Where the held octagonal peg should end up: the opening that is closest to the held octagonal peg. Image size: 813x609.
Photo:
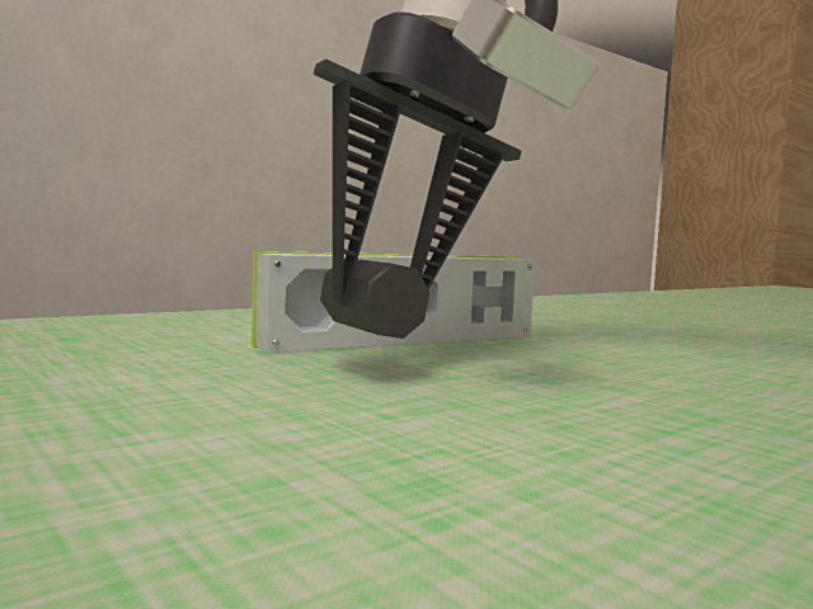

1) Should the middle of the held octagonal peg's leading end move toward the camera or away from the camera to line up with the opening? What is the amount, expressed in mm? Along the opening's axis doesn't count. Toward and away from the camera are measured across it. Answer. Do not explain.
away, 4.6 mm
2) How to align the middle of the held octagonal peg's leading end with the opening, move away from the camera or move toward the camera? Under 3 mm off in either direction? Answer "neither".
away
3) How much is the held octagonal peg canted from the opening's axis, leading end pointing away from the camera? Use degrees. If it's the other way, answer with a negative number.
-1
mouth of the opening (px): x=315, y=300
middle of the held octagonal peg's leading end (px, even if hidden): x=350, y=291
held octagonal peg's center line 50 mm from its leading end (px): x=395, y=301
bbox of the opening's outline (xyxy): [285, 269, 343, 330]
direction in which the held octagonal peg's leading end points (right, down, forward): [-0.53, -0.11, 0.84]
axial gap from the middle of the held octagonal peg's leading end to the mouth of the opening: 54.9 mm
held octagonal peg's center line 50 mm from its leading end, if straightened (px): x=393, y=301
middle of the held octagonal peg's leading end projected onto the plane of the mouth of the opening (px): x=312, y=283
